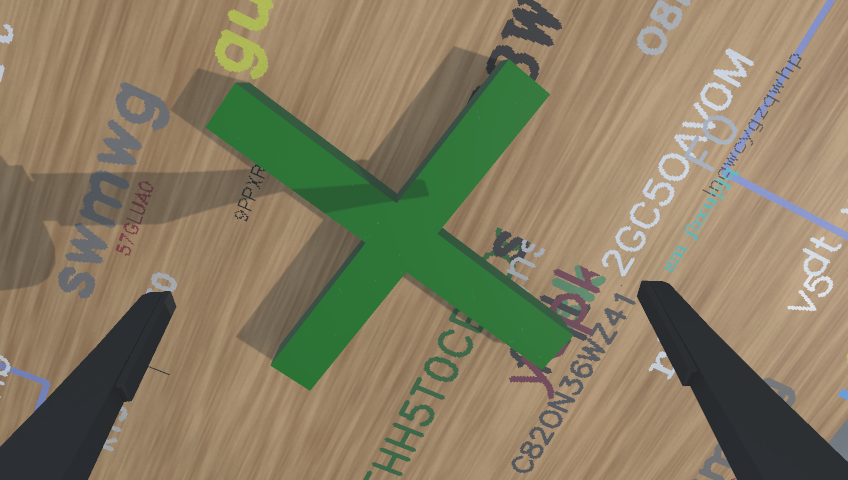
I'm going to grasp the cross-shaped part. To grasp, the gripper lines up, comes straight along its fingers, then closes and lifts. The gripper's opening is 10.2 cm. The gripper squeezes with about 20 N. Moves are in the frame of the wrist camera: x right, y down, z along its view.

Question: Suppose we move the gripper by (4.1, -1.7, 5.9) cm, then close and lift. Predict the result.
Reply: A finger hits the cross-shaped part on the way in.
